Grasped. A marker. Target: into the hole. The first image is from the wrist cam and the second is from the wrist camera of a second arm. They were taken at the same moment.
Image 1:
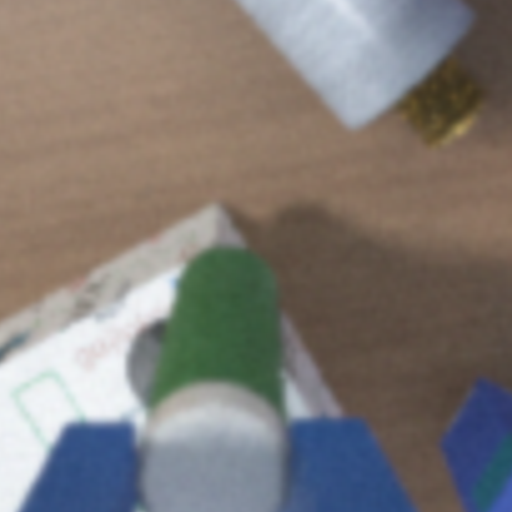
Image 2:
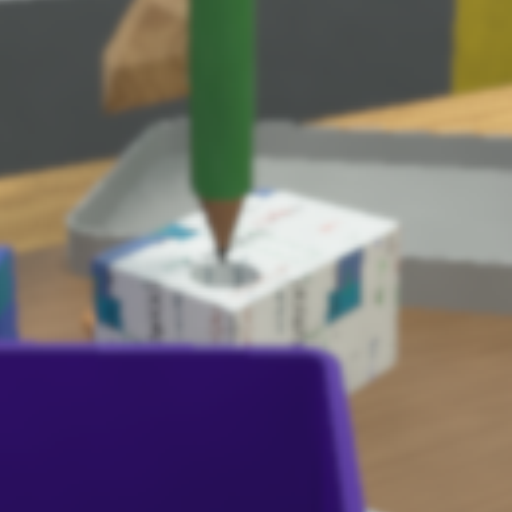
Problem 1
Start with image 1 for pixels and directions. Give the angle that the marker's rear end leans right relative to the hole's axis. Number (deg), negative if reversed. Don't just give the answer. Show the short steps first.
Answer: Leading end at [228, 267]
50 mm back along its center line: [221, 358]
If it were straight, that would be at [221, 358]
The difference has a component of 0.0 px left
At about 8.3 px/mm, that's 0.0 / 8.3 = 0.0 mm
Its rear end leans asin(0.0 / 50) = 0° that way
So: 0
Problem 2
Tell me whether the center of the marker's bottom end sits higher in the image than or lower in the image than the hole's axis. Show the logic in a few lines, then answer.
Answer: Leading end at [228, 267], hole at [181, 368]
Gap along the axis ≈ 12.7 mm
Pushed straight in, it lands at [229, 250]
Its miss has a component of 117.4 px toward the top of the picture
Scale that way ≈ 5.8 px/mm
Offset = 117.4 / 5.8 = 20.2 mm
So: higher
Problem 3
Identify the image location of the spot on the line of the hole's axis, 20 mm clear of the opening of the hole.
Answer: [175, 405]
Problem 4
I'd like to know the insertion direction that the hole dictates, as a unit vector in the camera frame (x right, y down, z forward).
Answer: [-0.01, -0.30, 0.95]
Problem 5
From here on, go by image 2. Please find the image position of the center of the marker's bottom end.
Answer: [222, 262]
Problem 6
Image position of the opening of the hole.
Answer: [225, 274]
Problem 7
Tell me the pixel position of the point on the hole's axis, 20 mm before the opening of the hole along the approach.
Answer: [224, 201]
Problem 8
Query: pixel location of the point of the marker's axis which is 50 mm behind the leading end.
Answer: [220, 55]
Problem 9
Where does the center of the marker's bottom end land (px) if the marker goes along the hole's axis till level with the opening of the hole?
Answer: [223, 311]
